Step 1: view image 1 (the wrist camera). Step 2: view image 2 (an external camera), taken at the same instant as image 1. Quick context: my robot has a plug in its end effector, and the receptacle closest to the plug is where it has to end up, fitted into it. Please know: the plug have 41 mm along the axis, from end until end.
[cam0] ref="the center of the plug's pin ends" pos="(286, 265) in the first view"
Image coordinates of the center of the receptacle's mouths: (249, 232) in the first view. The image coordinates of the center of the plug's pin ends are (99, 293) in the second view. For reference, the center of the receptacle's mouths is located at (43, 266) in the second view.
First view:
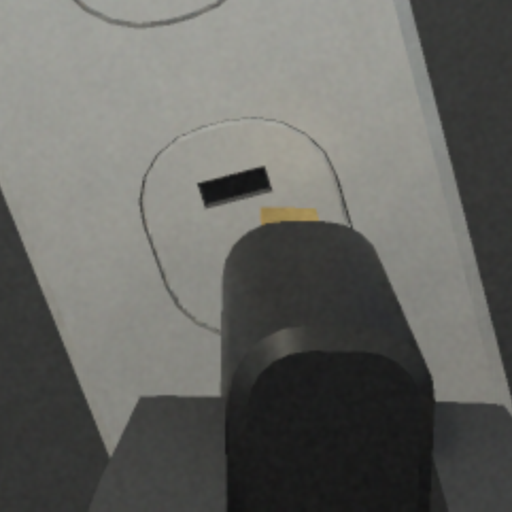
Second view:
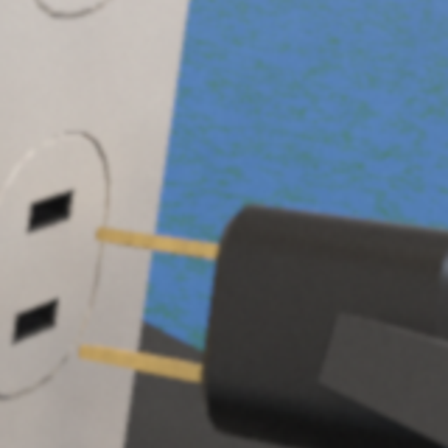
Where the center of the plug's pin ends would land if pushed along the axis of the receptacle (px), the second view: (59, 278)
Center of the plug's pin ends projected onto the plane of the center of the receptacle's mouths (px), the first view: (283, 240)
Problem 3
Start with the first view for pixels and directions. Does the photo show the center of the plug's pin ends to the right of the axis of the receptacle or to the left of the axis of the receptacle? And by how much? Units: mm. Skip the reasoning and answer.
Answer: 4.0 mm right
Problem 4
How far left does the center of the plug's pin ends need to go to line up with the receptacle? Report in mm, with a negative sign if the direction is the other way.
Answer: 4.0
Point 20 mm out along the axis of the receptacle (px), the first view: (254, 335)
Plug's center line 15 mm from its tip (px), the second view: (224, 315)
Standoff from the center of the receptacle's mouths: 5.3 mm
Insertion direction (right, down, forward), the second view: [-0.77, -0.20, 0.60]
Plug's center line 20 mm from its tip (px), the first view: (303, 347)
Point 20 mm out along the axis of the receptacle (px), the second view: (200, 326)
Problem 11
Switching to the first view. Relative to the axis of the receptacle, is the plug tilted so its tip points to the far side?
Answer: Yes
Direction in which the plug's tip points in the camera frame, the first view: [0.00, -0.14, 0.99]
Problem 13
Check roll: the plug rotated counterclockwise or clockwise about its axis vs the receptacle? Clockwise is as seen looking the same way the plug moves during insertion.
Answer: Clockwise
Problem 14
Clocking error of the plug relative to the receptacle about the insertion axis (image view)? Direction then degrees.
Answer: CW 17.5 deg
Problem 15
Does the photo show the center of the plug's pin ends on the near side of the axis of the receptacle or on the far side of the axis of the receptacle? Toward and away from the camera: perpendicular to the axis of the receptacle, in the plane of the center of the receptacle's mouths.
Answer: Far side
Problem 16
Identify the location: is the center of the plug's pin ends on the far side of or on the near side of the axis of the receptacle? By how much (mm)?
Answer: 1.4 mm to the far side
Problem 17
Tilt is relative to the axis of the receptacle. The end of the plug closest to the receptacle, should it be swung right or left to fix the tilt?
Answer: It should be swung right.
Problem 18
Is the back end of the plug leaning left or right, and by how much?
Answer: Right, 2.1°
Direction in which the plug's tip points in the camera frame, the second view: [-0.83, -0.04, 0.56]
